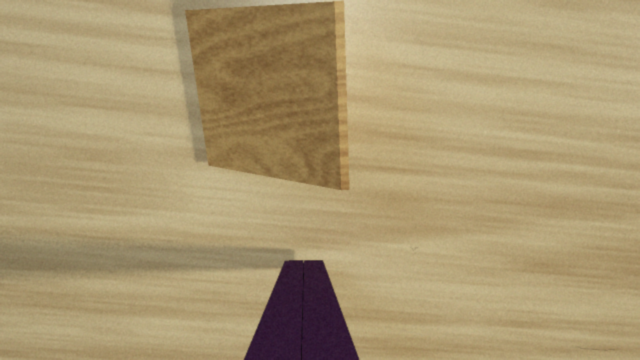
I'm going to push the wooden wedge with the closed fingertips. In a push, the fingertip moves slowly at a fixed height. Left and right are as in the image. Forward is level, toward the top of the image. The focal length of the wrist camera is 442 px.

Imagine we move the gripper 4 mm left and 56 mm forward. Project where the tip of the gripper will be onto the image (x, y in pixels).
[286, 90]

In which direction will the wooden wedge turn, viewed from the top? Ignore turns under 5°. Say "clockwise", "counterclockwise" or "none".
none

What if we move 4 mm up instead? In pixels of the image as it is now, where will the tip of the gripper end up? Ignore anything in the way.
[304, 274]
